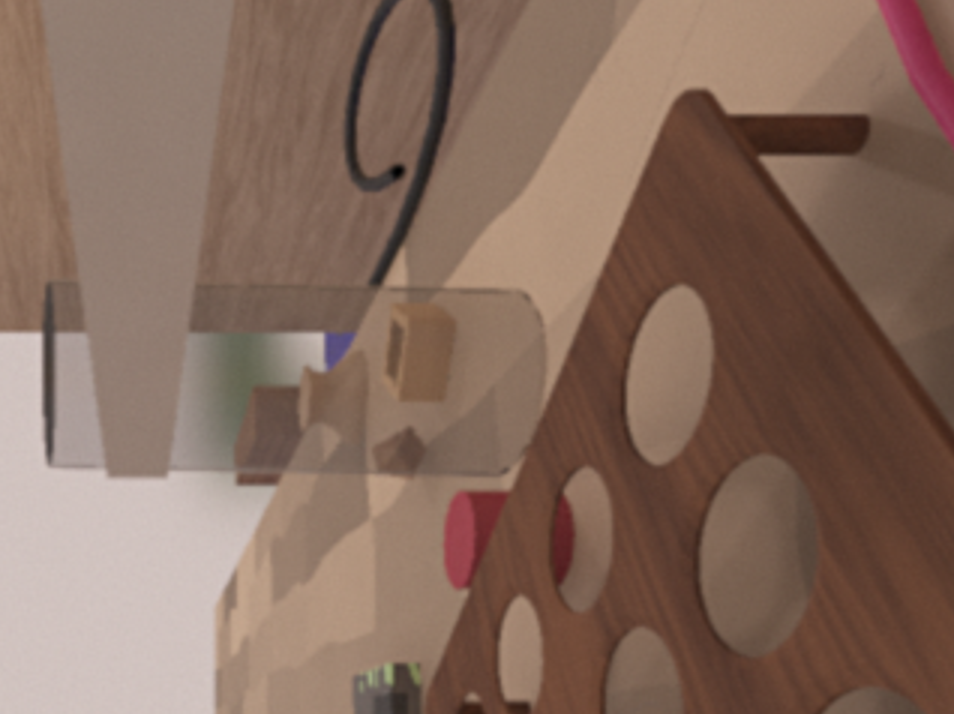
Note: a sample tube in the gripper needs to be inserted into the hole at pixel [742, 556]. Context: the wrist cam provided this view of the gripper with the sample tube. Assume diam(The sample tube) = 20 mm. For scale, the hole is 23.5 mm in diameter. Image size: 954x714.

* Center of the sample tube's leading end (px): (513, 385)
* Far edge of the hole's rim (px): (687, 549)
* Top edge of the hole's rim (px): (752, 454)
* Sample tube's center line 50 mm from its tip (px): (60, 376)
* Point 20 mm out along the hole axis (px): (569, 557)
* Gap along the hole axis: 29 mm
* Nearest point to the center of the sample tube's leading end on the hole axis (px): (494, 557)
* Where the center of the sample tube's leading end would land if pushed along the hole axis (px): (772, 385)
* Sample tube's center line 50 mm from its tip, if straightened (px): (60, 385)

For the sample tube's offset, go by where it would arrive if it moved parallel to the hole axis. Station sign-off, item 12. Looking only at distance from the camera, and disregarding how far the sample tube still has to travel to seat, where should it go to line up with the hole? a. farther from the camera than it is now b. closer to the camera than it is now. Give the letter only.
a

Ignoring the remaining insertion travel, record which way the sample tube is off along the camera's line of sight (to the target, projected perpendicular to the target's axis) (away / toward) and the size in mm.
Toward, 2 mm

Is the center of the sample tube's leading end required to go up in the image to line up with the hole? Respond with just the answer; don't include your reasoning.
No

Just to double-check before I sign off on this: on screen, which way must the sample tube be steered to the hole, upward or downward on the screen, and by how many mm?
Downward, 19 mm

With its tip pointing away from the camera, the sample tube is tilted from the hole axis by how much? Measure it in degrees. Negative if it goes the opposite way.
1
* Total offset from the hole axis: 19 mm
